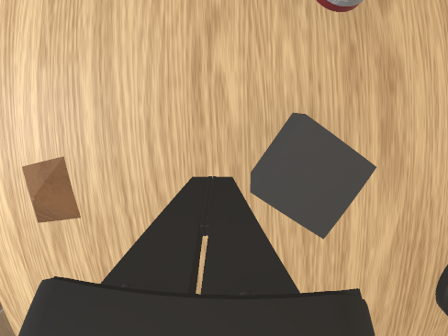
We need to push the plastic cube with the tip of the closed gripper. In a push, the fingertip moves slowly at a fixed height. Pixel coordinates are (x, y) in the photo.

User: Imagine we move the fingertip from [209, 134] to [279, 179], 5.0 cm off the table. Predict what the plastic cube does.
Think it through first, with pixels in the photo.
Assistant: In the photo, it goes mostly right.
The center of mass is at [307, 170]. Projected to the push's height, it's at [313, 177].
The push's line passes below the center of mass.
Pushing right, below the center of mass, turns it counterclockwise.
Answer: It slides, and turns counterclockwise by about 20° (seen from above).
